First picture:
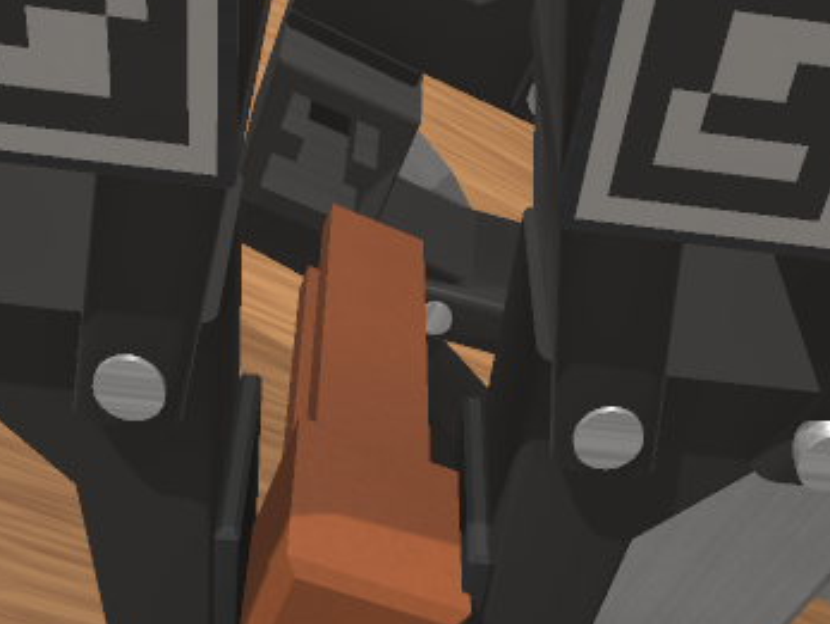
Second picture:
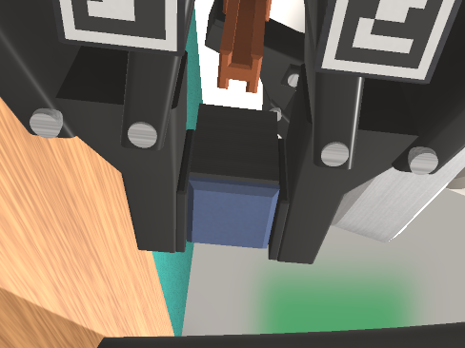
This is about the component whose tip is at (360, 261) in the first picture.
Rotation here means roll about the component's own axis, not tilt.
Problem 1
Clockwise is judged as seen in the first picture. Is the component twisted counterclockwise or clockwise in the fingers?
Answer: Clockwise
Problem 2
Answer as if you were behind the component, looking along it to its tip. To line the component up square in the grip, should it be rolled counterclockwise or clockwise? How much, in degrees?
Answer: 16° counterclockwise
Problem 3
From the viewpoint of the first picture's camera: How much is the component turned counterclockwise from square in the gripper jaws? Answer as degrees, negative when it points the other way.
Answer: -16
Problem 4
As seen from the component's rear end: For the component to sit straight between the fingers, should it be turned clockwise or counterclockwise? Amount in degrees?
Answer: 16° counterclockwise
